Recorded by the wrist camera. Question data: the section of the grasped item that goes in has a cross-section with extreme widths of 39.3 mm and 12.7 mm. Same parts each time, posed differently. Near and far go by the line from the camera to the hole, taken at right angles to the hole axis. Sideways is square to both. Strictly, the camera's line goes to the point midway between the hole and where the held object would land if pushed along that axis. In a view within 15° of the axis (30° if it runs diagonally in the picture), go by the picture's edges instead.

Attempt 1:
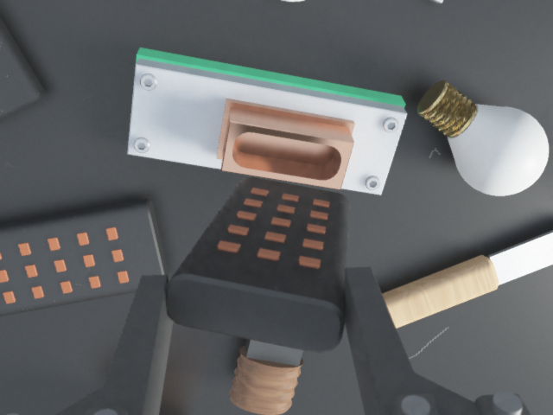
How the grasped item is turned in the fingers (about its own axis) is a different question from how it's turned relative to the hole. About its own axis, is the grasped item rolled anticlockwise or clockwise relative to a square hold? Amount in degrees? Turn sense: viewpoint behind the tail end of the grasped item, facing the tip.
Clockwise, 10 degrees

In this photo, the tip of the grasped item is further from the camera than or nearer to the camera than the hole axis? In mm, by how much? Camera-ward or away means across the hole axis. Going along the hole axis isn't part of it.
Further, 4 mm

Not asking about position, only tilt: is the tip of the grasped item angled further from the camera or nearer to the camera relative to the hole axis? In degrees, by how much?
Further, 13 degrees

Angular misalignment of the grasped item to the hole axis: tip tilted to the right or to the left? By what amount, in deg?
Right, 8 degrees

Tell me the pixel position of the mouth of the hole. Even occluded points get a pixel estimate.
(287, 156)

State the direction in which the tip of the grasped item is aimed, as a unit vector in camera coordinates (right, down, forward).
[0.13, -0.30, 0.95]

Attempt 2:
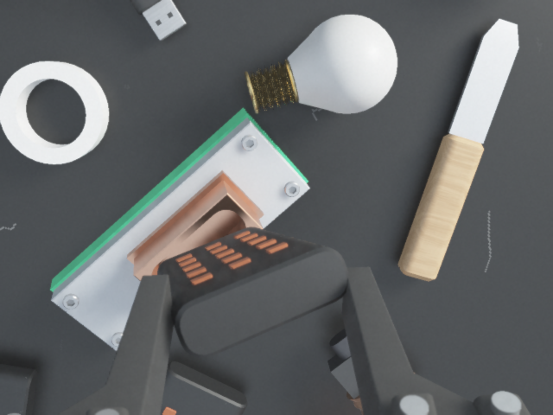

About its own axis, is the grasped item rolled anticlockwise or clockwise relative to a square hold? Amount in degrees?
Anticlockwise, 19 degrees

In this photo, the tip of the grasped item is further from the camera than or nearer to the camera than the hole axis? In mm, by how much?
Nearer, 5 mm

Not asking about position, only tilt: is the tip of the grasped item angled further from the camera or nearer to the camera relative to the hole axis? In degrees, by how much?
Further, 20 degrees

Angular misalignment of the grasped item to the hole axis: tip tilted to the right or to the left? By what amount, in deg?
Left, 6 degrees

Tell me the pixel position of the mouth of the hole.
(198, 252)

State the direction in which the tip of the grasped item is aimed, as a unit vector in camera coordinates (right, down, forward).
[-0.23, -0.02, 0.97]

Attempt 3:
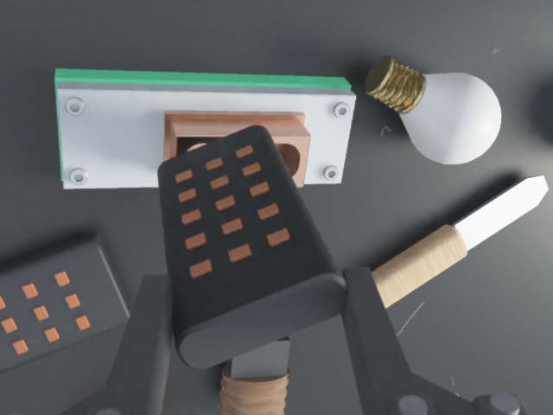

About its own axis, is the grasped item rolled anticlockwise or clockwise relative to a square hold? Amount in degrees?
Anticlockwise, 18 degrees

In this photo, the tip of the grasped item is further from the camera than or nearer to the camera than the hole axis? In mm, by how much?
Nearer, 10 mm

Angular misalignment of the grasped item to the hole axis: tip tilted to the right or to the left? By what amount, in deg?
Right, 2 degrees

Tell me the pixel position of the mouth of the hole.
(243, 163)

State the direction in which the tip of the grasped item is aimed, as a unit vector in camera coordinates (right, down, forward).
[-0.21, -0.50, 0.84]

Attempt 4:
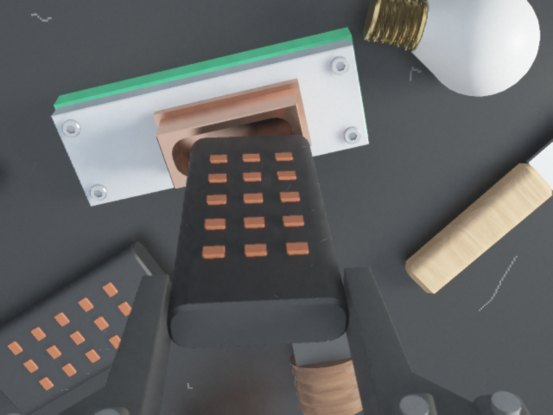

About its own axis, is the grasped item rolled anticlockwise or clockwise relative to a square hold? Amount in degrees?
0 degrees

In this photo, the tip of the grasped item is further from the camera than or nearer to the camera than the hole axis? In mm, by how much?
Further, 1 mm

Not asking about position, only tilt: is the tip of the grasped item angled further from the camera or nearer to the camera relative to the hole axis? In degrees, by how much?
Nearer, 1 degree

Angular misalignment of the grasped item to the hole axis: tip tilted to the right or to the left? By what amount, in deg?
0 degrees

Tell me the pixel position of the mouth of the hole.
(233, 148)

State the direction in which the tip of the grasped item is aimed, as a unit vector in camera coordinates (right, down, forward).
[-0.06, -0.52, 0.85]

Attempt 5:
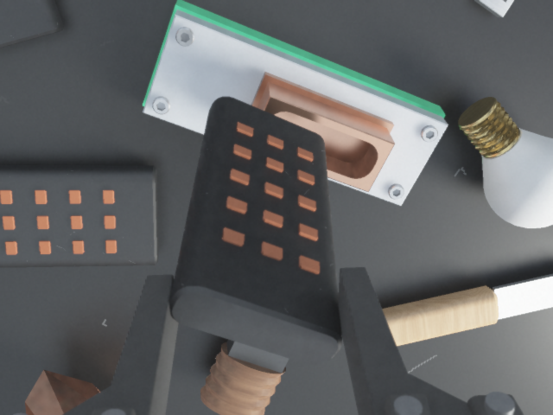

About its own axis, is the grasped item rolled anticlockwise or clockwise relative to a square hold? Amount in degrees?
Clockwise, 26 degrees

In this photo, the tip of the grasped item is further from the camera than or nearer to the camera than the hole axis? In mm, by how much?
Nearer, 14 mm

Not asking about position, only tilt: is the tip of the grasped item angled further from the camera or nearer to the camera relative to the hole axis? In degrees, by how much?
Nearer, 8 degrees

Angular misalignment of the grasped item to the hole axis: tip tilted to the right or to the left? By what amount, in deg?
Right, 5 degrees

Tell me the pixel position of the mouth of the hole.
(321, 146)

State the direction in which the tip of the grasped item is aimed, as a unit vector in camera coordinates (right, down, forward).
[0.01, -0.62, 0.79]

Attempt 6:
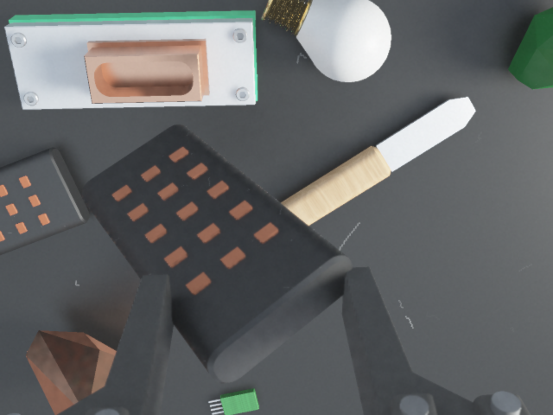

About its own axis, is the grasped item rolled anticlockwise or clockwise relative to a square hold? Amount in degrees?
Anticlockwise, 21 degrees

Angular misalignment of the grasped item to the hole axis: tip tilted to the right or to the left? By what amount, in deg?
Left, 29 degrees

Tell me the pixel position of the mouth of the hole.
(143, 79)

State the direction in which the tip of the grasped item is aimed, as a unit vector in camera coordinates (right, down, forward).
[-0.54, -0.45, 0.71]

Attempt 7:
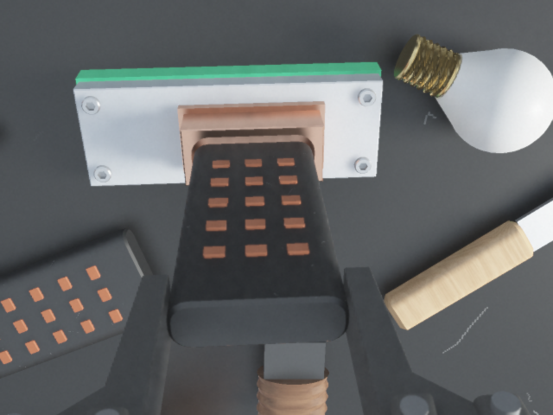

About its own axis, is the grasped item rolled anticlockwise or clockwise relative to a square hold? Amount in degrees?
0 degrees

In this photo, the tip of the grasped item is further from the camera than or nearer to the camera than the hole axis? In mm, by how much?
0 mm

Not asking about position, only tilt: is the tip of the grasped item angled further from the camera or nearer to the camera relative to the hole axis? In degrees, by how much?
0 degrees

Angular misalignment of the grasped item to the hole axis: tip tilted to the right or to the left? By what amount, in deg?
0 degrees

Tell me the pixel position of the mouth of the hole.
(253, 156)

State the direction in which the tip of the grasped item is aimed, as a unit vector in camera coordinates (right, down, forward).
[-0.05, -0.49, 0.87]

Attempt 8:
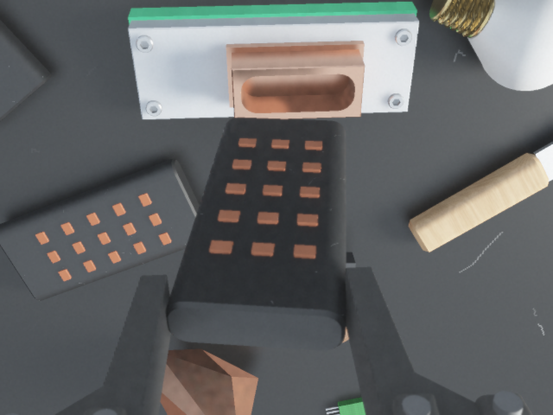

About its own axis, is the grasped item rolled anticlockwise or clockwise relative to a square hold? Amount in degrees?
0 degrees

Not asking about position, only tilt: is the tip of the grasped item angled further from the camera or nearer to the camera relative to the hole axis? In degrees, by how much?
Further, 1 degree

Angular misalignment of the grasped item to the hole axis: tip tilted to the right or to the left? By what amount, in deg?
Right, 8 degrees

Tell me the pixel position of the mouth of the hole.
(298, 94)

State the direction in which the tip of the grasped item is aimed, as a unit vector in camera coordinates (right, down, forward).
[0.09, -0.59, 0.80]
